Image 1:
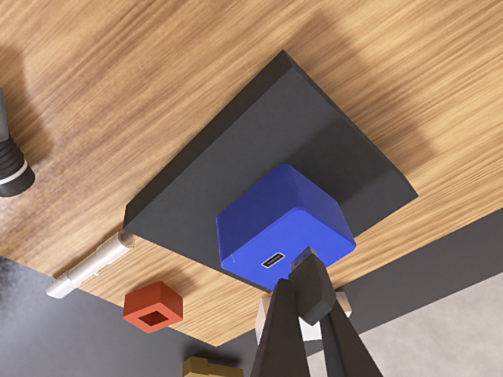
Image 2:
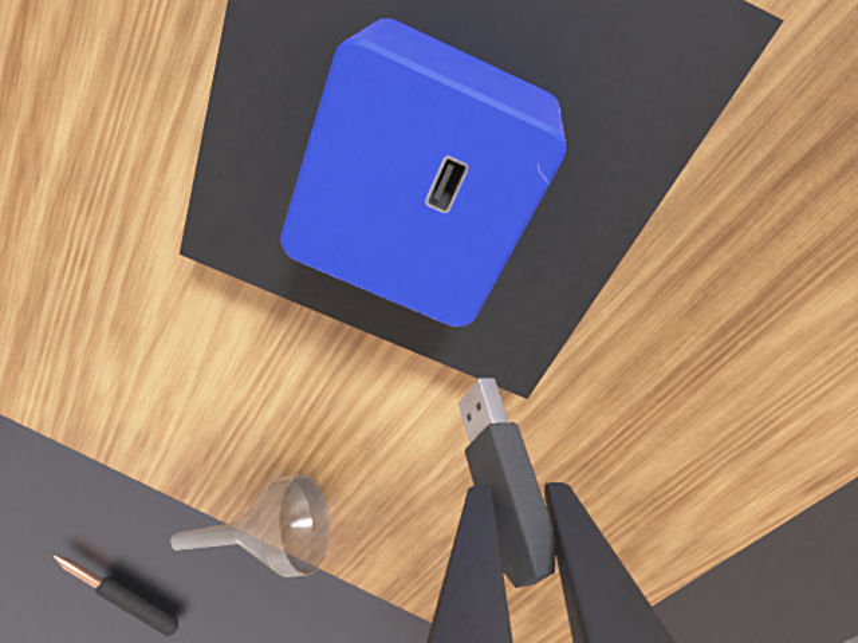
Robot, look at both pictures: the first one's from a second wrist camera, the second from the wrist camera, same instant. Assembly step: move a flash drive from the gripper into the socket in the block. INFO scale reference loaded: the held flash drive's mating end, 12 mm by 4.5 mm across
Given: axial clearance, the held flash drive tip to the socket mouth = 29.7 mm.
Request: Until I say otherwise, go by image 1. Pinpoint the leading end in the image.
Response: [302, 257]
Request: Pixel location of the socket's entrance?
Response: [273, 260]
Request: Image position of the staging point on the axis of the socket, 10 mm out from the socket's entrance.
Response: [276, 275]
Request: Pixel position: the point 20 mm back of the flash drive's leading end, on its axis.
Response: [308, 278]
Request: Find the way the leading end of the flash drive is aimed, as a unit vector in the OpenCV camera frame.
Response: [0.04, -0.22, 0.98]
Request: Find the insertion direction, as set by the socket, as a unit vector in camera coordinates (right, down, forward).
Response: [-0.15, -0.67, 0.73]
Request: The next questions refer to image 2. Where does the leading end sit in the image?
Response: [475, 390]
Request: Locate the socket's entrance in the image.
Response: [446, 185]
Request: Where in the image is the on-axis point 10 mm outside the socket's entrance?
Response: [441, 200]
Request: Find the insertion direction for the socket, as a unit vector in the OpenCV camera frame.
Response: [0.14, -0.54, 0.83]
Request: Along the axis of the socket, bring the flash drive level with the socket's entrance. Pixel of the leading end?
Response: [483, 323]
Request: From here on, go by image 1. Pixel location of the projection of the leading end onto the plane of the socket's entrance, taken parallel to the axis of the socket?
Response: [287, 209]
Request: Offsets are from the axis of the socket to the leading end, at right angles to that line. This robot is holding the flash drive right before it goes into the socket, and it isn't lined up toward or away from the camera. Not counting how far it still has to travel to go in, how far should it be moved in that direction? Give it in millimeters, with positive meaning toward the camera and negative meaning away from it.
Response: -38.7 mm
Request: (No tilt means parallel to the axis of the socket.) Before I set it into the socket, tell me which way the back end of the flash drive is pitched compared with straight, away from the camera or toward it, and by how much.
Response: Toward the camera by 32°
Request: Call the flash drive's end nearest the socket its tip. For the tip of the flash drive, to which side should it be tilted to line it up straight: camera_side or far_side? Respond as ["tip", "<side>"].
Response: ["tip", "camera_side"]
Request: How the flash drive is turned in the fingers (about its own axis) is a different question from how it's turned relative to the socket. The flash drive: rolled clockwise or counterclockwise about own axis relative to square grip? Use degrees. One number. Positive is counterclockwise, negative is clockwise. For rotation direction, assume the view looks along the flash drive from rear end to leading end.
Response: -23
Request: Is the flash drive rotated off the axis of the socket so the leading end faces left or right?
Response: Right
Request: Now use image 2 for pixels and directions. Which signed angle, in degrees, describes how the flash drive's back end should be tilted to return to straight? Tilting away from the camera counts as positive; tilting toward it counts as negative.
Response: -22°
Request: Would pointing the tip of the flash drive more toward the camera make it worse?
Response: Yes
